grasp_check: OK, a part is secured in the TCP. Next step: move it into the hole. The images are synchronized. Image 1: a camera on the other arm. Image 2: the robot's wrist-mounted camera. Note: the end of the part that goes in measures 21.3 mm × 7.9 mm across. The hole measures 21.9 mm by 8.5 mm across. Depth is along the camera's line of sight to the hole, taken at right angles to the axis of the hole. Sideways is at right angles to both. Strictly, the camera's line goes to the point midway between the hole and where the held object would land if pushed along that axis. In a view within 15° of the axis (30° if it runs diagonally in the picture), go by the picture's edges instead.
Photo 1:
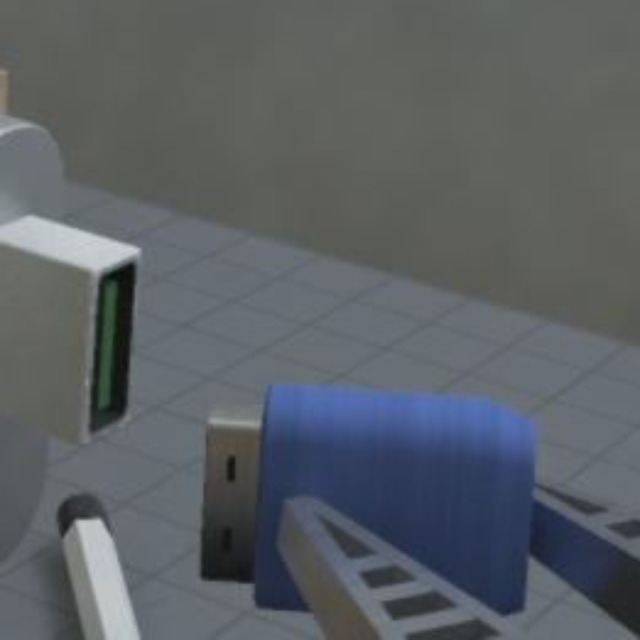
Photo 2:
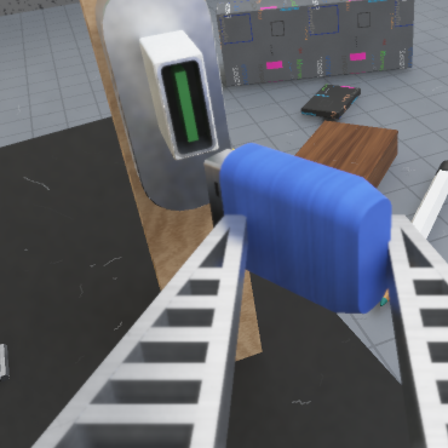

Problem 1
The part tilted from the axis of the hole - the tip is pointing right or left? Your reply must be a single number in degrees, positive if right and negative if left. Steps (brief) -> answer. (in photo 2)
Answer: Tip at (222, 196)
30 mm back along its center line: (327, 239)
If it were straight, that would be at (266, 274)
The difference has a component of 72.2 px right
At about 5.21 px/mm, that's 72.2 / 5.21 = 13.9 mm
Its back end leans asin(13.9 / 30) = 28° that way, so its tip points left
So: -28

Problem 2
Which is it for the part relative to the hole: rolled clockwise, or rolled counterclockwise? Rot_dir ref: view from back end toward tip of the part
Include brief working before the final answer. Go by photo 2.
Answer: Across its tip, its midline runs from (216, 153) to (227, 236)
Matched to the hole, that would run from (213, 154) to (229, 235)
So it's rolled about 4° clockwise
So: clockwise

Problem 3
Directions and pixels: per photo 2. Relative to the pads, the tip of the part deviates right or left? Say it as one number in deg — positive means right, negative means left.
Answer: -50

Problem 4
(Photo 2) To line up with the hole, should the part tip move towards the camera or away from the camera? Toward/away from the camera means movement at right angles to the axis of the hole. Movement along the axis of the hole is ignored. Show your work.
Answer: Photo 2: tip at (222, 196), hole at (187, 109)
Photo 1: tip at (205, 491), hole at (112, 347)
Let g be the gap along the axis, d the offset away from photo 2's camera, and s the offset to the right in photo 2
s ≈ -3.4 mm
In photo 2 it looks 20.2 mm out along the axis: 0.43 g + 0.9 d + 0.03 s = 20.2
In photo 1 it looks 17.0 mm out along the axis: 0.86 g + 0.36 d + 0.37 s = 17.0
Solving: g = 14.7 mm, d = 15.5 mm
So: towards
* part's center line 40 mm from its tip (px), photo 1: (519, 515)
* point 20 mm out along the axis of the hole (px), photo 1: (242, 390)
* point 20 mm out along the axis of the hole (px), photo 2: (210, 145)
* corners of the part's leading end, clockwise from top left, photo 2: (202, 160), (229, 147), (239, 229), (215, 244)
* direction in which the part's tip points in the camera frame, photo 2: [-0.77, -0.30, 0.56]
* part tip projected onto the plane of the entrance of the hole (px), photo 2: (205, 167)
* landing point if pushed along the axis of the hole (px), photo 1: (110, 457)

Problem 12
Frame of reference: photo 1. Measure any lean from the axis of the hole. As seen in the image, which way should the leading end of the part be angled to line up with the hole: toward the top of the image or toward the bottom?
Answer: top

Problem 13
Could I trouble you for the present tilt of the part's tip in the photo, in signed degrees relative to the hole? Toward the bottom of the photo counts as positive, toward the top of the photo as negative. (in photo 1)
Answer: +14°
